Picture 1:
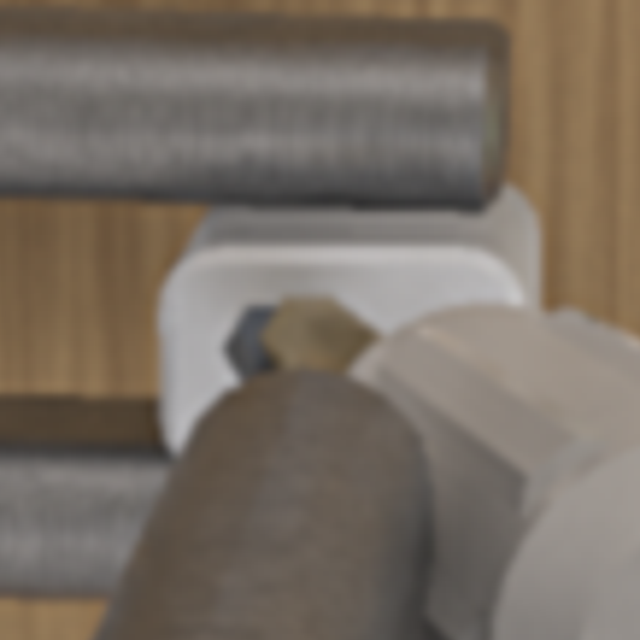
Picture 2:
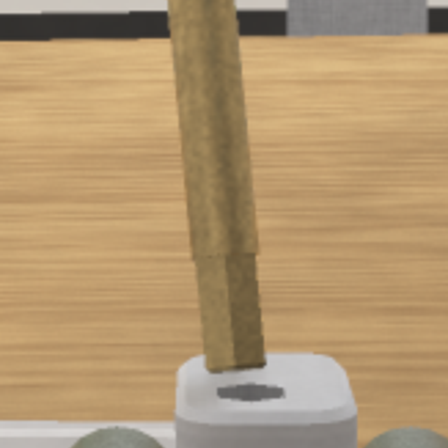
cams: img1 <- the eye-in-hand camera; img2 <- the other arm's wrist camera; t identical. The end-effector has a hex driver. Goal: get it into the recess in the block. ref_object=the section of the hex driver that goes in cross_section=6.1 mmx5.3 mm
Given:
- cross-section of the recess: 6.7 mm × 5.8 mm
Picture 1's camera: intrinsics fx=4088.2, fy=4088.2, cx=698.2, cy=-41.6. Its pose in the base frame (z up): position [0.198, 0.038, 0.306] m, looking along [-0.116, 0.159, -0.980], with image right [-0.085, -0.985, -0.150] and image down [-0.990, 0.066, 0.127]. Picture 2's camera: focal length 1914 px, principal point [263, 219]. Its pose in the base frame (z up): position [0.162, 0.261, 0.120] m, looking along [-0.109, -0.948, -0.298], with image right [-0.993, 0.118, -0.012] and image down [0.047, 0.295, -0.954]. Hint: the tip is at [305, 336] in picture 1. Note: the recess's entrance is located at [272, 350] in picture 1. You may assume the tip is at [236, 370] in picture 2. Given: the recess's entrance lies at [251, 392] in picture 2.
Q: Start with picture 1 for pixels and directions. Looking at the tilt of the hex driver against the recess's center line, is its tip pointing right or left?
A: left
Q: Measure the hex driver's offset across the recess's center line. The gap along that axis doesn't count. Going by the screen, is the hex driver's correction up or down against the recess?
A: The correction is down on the screen.
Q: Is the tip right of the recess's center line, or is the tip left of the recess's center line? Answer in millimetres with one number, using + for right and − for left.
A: 2.3
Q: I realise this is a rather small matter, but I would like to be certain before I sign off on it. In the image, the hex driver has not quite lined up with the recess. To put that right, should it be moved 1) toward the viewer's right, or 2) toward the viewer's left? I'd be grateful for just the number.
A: 2
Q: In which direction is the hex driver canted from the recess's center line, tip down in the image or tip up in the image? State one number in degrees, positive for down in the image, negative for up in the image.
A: 5
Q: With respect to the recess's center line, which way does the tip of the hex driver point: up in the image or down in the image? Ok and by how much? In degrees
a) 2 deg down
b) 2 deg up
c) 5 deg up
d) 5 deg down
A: d
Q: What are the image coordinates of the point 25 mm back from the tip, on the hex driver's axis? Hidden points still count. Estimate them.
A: [382, 397]
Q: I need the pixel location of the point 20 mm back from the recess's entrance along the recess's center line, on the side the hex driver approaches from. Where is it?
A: [237, 431]
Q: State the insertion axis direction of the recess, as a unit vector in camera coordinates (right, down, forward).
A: [0.00, -0.15, 0.99]
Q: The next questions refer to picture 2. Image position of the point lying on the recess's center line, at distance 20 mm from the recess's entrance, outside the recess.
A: [250, 162]
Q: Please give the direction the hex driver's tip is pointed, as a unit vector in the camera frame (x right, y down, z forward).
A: [0.10, 0.99, -0.12]
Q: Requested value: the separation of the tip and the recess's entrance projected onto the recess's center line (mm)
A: 1.4 mm
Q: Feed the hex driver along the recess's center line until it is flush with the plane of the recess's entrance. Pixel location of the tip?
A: [236, 386]
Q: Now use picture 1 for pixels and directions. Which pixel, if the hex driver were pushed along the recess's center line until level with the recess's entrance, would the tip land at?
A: [307, 331]
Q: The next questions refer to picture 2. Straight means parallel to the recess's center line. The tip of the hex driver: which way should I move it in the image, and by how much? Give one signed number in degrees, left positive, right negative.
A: 5°
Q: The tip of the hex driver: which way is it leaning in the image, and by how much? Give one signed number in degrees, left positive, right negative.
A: -5°
